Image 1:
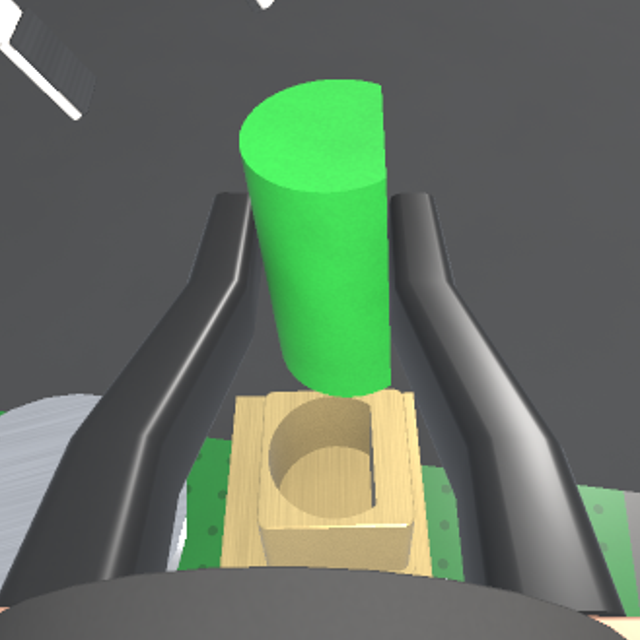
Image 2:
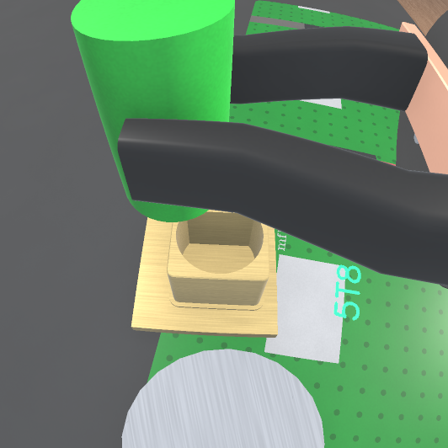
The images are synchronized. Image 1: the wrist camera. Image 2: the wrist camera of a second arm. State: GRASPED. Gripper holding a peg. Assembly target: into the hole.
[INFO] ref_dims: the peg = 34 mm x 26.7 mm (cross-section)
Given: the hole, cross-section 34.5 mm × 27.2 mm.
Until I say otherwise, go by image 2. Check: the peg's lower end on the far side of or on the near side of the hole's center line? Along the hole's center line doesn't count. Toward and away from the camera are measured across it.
Far side
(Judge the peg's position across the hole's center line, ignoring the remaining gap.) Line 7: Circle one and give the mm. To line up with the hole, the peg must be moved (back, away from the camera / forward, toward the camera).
Forward, toward the camera, 6.0 mm
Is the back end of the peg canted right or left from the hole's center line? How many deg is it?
0°
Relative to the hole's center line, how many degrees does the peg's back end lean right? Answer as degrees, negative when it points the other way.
0
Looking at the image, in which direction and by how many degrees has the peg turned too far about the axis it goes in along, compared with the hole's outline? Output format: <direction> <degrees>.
clockwise 2
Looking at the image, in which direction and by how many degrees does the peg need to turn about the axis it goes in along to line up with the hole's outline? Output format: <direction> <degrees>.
counterclockwise 2
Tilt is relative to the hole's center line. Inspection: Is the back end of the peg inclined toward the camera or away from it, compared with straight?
The back end is inclined 3° toward the camera.
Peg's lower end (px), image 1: [349, 337]
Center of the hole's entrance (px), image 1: [334, 453]
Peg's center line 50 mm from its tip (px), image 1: [335, 186]
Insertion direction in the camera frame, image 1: [0.02, 0.70, 0.71]
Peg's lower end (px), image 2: [174, 178]
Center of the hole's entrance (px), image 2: [219, 233]
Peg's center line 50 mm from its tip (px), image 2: [157, 51]
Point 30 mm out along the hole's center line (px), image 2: [222, 186]
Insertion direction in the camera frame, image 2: [0.03, 0.52, 0.86]
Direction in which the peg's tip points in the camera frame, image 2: [0.03, 0.47, 0.88]
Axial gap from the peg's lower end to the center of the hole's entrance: 28.1 mm
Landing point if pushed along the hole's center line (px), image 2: [180, 222]
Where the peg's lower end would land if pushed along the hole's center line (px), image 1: [349, 399]
